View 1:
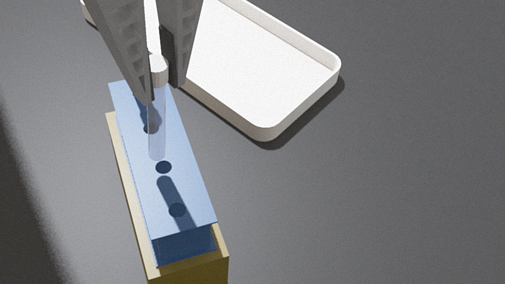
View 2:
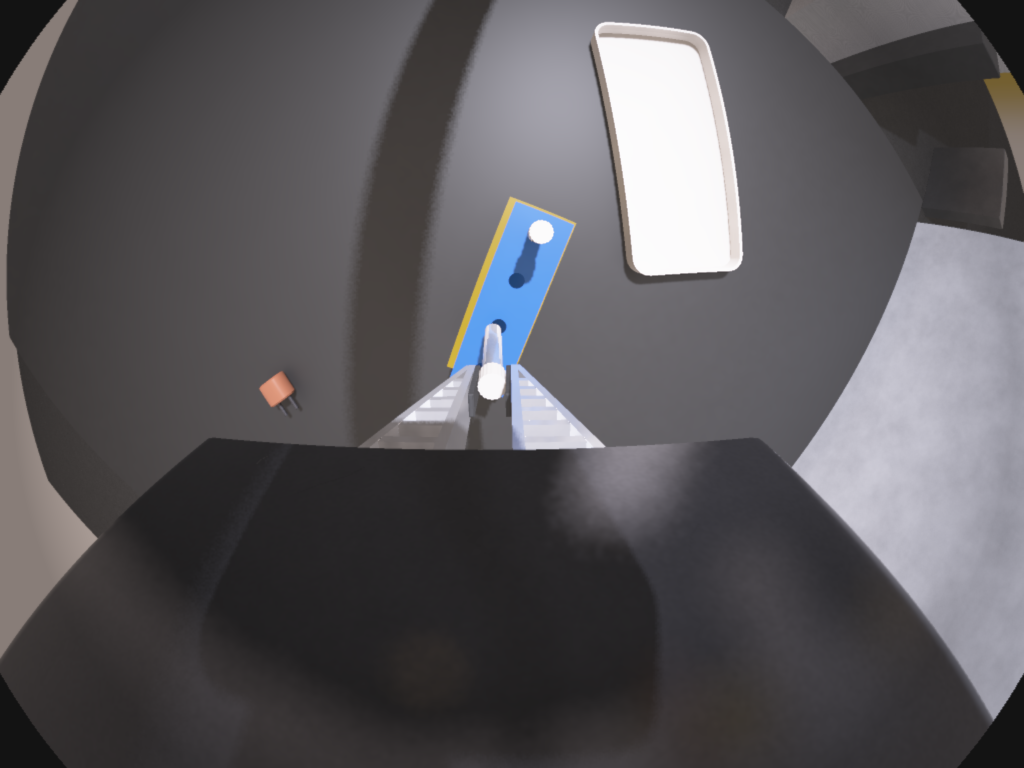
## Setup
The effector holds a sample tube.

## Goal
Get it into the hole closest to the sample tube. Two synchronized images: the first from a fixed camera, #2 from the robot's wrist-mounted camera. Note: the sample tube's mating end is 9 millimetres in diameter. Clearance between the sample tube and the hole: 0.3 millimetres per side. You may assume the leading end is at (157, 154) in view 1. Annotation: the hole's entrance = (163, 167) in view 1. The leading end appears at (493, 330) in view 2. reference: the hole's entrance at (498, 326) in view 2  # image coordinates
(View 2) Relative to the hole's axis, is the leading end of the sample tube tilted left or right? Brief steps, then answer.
Leading end at (493, 330)
50 mm back along its center line: (492, 364)
If it were straight, that would be at (488, 357)
The difference has a component of 4.0 px right
At about 2.26 px/mm, that's 4.0 / 2.26 = 1.8 mm
Its rear end leans asin(1.8 / 50) = 2° that way, so its leading end points left
So: Left

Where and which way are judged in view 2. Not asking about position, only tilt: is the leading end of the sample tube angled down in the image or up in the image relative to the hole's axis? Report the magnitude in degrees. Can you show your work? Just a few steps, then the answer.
Leading end at (493, 330)
50 mm back along its center line: (492, 364)
If it were straight, that would be at (488, 357)
The difference has a component of 7.1 px down in the image
At about 2.15 px/mm, that's 7.1 / 2.15 = 3.3 mm
Its rear end leans asin(3.3 / 50) = 4° that way, so its leading end points up in the image
So: Up, 4°

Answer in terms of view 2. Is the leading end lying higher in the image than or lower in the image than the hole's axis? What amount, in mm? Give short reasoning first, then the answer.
Leading end at (493, 330), hole at (498, 326)
Gap along the axis ≈ 13.5 mm
Pushed straight in, it lands at (493, 325)
Its miss has a component of 1.1 px up in the image
Scale that way ≈ 1.6 px/mm
Offset = 1.1 / 1.6 = 0.7 mm
So: Higher, 0.7 mm

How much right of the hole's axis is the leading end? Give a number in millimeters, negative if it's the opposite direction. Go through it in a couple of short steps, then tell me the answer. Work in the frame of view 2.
Leading end at (493, 330), hole at (498, 326)
Gap along the axis ≈ 13.5 mm
Pushed straight in, it lands at (493, 325)
Its miss has a component of 4.7 px left
Scale that way ≈ 1.65 px/mm
Offset = 4.7 / 1.65 = 2.8 mm
So: -2.8
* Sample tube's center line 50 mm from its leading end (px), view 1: (156, 95)
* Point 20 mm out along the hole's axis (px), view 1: (161, 146)
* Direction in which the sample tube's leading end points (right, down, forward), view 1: [-0.12, 0.58, 0.80]
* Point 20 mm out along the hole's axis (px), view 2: (497, 334)
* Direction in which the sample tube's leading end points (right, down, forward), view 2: [-0.04, -0.43, 0.90]
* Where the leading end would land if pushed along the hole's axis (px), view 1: (158, 168)

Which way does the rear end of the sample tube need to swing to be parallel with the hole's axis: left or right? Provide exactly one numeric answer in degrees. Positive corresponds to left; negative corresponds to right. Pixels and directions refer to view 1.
+4

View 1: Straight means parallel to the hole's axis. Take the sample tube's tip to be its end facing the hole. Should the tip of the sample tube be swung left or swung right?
It should be swung right.
